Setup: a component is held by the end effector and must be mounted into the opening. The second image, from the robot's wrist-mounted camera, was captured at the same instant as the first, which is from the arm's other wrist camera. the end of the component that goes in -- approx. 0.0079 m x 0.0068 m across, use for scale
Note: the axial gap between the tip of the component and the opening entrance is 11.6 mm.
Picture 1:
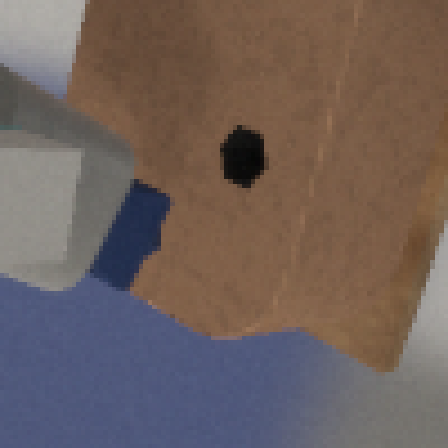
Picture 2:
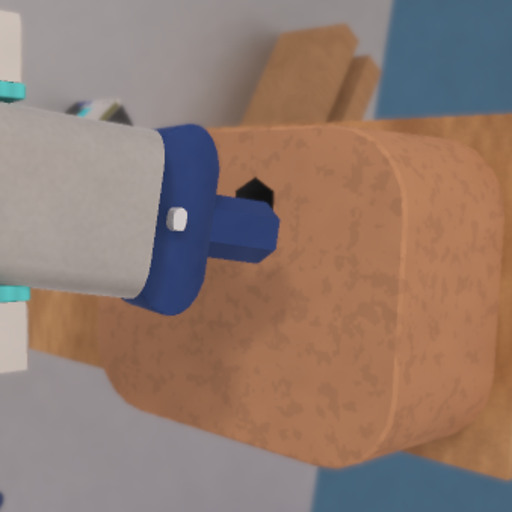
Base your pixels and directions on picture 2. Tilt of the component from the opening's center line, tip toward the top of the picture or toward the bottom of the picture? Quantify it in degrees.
7° down
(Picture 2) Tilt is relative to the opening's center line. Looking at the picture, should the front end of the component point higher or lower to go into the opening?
higher
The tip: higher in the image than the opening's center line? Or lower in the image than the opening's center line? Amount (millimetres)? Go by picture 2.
3.8 mm lower
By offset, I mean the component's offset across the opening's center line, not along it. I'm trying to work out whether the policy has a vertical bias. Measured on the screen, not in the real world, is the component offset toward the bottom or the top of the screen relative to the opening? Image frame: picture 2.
Bottom
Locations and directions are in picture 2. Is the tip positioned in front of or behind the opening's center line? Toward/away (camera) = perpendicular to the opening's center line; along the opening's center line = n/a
In front
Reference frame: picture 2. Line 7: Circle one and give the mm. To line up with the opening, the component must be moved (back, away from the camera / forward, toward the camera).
Back, away from the camera, 11.2 mm
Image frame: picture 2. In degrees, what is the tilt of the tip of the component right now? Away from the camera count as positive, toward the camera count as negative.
-19°
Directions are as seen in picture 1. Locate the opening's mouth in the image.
[243, 157]
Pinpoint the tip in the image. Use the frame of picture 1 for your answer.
[137, 235]
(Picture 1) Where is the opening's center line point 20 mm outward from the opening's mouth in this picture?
[127, 153]
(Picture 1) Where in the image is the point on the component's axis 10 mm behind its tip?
[92, 214]
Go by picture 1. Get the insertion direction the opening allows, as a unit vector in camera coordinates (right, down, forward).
[0.77, -0.02, 0.64]
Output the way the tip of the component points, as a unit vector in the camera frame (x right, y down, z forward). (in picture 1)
[0.58, 0.25, 0.77]
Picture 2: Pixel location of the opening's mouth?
[254, 205]
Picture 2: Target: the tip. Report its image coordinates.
[263, 233]
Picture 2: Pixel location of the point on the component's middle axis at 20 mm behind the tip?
[120, 212]
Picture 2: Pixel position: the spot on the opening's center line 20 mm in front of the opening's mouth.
[155, 203]
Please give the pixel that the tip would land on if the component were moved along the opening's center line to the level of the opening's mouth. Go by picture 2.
[318, 232]
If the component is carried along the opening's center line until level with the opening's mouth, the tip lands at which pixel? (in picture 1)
[201, 232]
